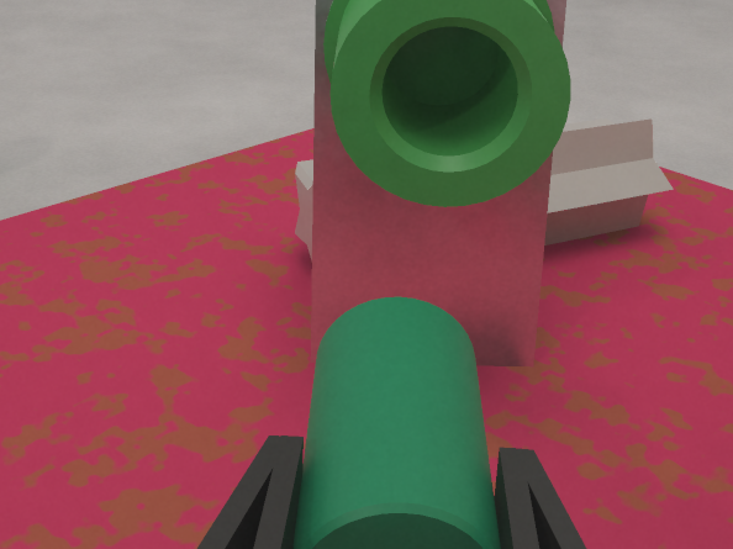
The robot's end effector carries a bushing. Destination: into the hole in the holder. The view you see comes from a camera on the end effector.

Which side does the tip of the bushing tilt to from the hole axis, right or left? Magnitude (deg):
right, 1.0°

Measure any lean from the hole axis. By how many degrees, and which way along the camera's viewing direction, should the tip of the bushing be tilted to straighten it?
2.1° away from the camera

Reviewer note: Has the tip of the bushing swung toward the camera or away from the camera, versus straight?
The tip has swung 2.1° toward the camera.

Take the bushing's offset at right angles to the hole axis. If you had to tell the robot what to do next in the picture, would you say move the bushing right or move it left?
I'd say move it right.

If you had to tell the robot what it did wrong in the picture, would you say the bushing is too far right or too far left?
I'd say it's too far left.

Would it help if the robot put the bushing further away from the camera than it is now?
No

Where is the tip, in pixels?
(395, 366)

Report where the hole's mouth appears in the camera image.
(451, 96)

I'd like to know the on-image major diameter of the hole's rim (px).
138 px

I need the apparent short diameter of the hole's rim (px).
130 px

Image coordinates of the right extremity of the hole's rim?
(519, 89)

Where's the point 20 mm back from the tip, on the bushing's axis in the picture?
(396, 515)

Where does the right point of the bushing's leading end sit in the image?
(475, 358)

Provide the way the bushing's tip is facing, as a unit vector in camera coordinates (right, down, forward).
[-0.02, -0.33, 0.94]

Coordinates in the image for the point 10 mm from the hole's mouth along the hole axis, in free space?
(457, 124)

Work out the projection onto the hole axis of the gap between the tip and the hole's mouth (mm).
25.9 mm

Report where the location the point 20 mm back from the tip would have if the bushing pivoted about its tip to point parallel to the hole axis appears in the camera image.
(399, 507)

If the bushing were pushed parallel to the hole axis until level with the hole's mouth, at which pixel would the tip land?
(392, 248)

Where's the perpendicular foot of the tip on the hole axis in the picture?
(470, 180)
